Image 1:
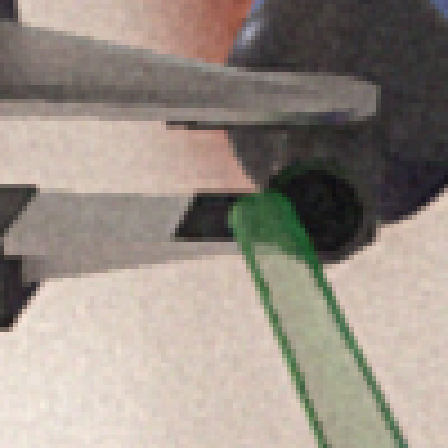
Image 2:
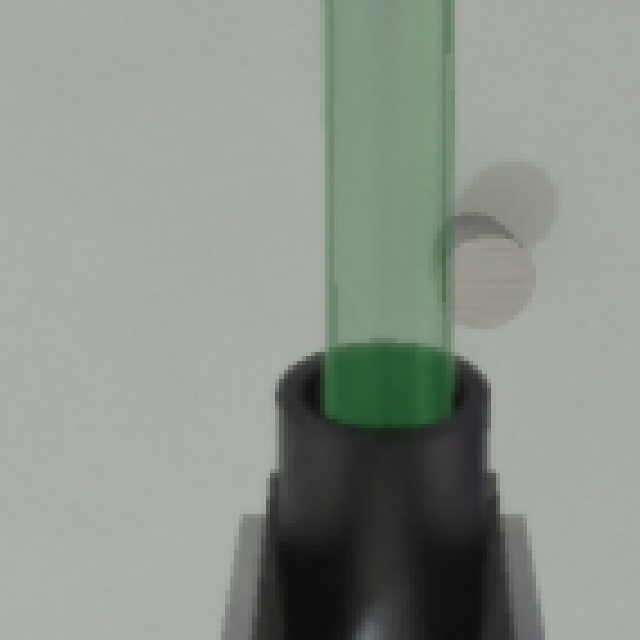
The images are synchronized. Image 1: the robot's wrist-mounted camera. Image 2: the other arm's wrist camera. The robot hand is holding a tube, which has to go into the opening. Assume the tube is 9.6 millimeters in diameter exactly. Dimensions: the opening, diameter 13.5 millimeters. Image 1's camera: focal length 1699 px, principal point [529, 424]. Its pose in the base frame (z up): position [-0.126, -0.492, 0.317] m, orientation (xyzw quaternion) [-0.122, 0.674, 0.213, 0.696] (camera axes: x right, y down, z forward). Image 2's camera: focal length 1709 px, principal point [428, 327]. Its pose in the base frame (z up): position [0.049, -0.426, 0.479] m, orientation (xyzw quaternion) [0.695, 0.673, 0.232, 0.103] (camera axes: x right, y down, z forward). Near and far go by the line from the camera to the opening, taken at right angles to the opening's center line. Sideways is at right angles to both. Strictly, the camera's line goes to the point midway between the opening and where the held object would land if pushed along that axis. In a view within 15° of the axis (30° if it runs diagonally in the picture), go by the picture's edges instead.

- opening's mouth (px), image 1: [319, 212]
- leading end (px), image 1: [262, 220]
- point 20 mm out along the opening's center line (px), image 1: [304, 262]
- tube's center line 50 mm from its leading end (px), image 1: [323, 359]
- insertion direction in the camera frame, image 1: [-0.01, -0.46, 0.89]
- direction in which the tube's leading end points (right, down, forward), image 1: [-0.29, -0.45, 0.85]
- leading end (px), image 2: [388, 411]
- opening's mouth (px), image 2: [383, 390]
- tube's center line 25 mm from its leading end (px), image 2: [389, 77]
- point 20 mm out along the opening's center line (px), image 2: [383, 158]
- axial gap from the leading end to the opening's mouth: 2.8 mm
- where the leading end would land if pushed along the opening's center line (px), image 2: [388, 442]
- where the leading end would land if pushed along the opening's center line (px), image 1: [265, 213]

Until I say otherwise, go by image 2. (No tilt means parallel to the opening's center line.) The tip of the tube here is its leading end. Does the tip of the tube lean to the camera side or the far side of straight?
It leans to the camera side, by 16°.

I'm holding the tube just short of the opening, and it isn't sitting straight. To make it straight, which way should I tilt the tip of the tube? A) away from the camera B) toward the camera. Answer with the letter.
A

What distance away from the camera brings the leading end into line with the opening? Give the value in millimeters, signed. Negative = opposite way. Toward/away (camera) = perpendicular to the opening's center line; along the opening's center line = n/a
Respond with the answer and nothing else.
8.1

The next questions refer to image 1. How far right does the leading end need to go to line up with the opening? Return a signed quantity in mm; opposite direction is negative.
7.6

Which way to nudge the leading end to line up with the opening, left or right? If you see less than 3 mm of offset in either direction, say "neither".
right
